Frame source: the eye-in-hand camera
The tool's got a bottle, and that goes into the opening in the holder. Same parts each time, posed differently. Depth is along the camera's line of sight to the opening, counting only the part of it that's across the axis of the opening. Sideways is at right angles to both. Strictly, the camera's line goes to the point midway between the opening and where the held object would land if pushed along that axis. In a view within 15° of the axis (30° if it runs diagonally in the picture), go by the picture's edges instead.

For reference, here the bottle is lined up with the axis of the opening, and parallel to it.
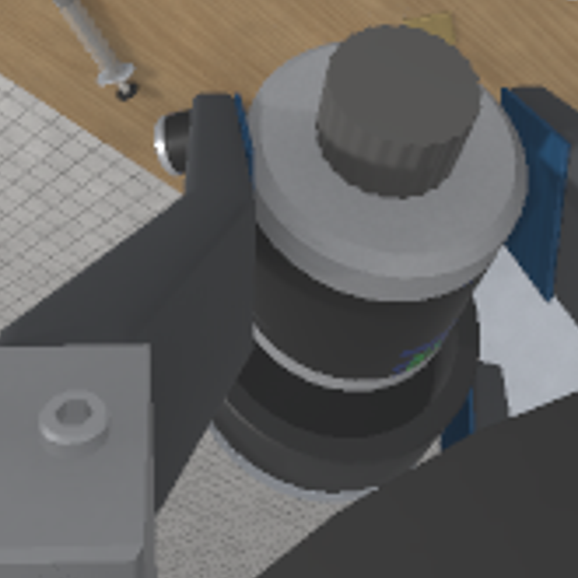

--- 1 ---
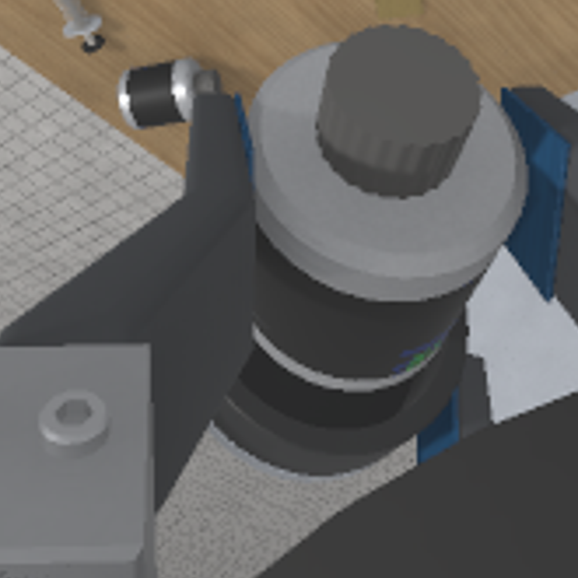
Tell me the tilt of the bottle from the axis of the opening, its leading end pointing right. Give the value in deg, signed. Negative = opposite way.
5
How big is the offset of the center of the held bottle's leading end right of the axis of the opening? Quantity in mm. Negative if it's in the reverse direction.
0
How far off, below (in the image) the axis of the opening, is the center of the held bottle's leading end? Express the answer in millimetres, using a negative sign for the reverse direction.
1
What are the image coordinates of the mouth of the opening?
(325, 294)

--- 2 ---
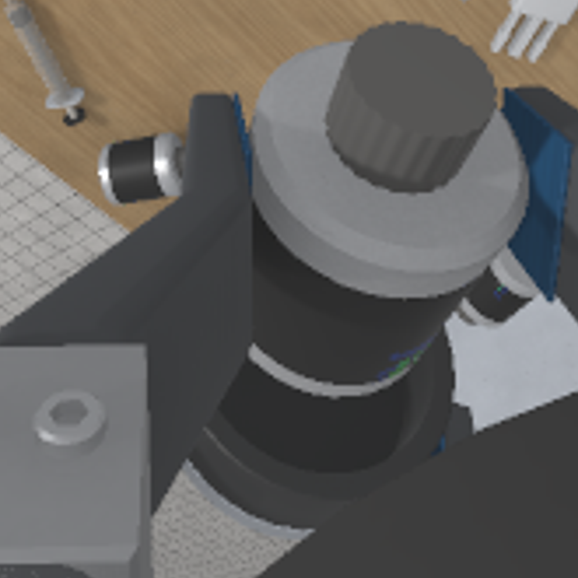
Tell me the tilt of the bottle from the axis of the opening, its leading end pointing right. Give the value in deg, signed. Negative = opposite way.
0
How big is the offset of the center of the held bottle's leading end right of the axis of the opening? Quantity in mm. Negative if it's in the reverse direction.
-3
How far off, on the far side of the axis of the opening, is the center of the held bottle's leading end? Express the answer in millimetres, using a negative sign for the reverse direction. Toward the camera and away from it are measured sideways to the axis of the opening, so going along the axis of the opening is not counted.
0
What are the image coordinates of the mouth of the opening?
(313, 338)

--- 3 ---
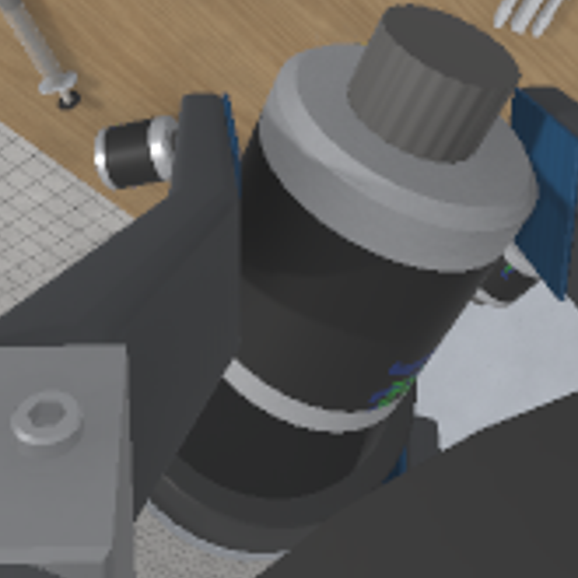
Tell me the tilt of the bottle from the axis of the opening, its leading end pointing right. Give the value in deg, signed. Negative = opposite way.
-4
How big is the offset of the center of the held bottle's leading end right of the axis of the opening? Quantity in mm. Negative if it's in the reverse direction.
3
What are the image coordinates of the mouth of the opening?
(264, 350)

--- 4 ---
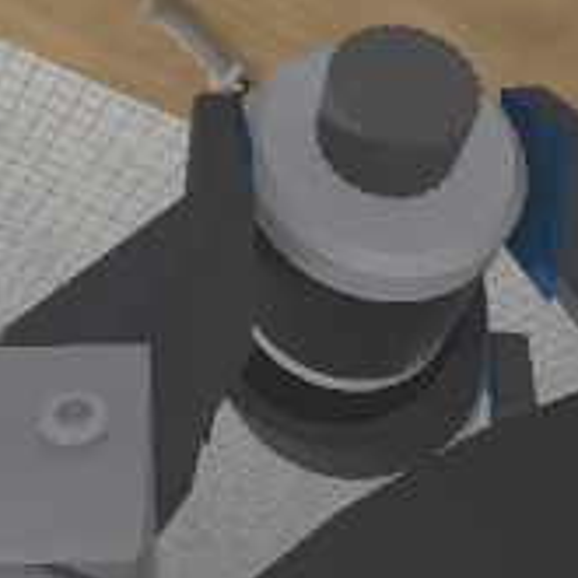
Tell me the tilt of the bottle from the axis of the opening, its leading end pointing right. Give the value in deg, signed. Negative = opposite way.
-15
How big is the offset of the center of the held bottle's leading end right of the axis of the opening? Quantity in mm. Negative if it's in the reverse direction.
2
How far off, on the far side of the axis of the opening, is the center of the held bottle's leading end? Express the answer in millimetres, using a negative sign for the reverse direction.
-1
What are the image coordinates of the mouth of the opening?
(331, 289)

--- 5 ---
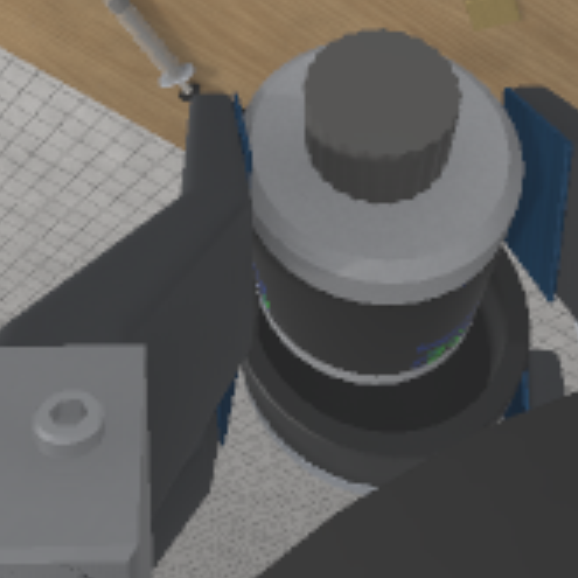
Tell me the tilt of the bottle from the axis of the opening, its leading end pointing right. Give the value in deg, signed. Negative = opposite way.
0
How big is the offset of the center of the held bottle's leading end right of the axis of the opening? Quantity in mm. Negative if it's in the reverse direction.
-3
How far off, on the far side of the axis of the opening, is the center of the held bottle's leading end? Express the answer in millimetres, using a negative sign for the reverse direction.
0
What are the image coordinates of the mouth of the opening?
(375, 297)

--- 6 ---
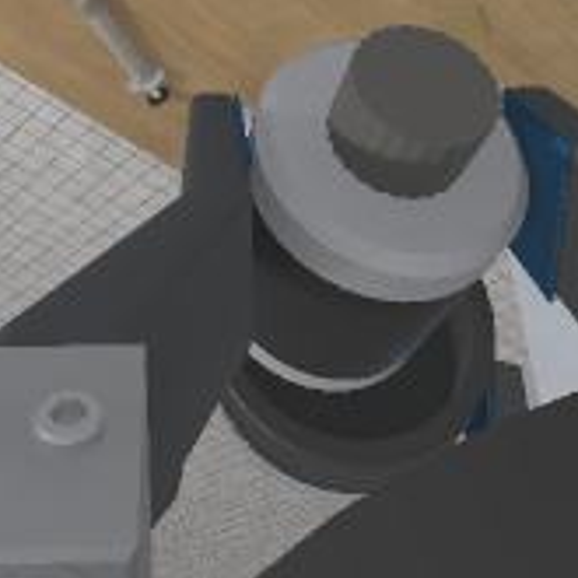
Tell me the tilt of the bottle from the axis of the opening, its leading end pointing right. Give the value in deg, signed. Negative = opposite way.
-10
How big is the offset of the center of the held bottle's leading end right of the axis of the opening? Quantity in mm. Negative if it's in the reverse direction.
-6
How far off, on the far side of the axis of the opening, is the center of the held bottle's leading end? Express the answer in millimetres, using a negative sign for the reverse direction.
-2
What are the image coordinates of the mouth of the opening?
(346, 307)

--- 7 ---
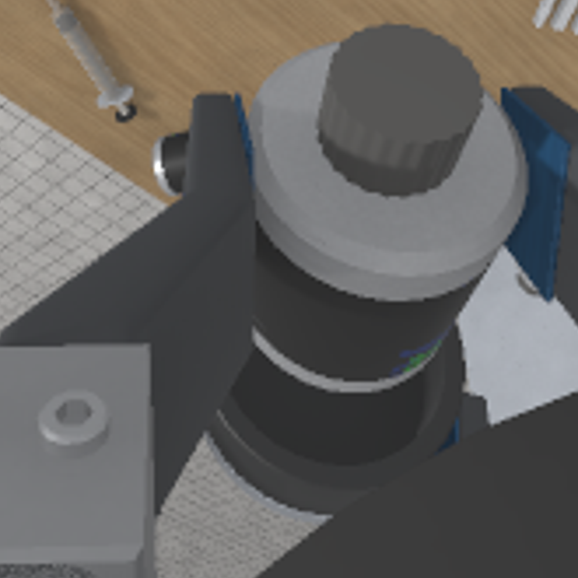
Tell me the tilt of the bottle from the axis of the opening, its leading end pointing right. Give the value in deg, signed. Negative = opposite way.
0
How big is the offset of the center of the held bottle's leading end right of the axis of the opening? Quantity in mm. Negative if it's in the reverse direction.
-2
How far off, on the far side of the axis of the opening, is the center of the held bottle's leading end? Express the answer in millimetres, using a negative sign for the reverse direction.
-1
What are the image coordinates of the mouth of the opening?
(329, 339)
